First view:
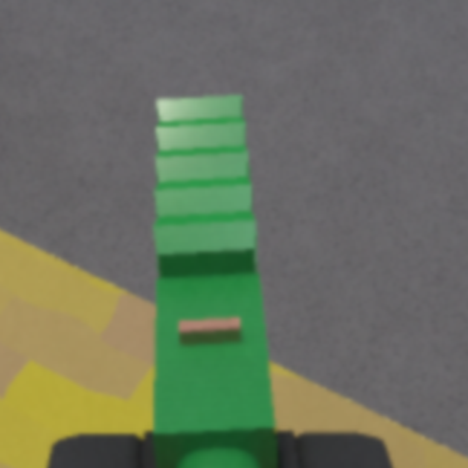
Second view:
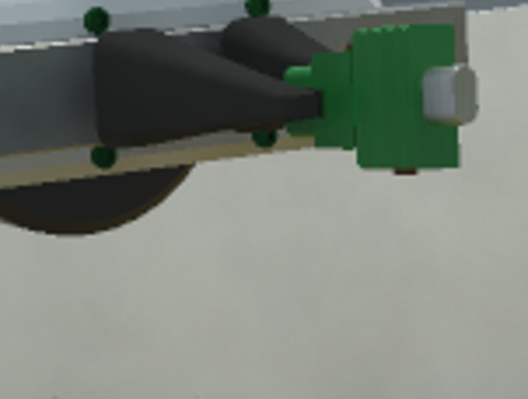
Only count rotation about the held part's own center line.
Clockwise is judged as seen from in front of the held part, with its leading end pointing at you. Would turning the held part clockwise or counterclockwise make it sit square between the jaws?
Counterclockwise

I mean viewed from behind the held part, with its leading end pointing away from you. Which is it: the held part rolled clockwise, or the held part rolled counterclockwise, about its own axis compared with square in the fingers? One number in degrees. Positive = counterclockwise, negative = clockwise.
4
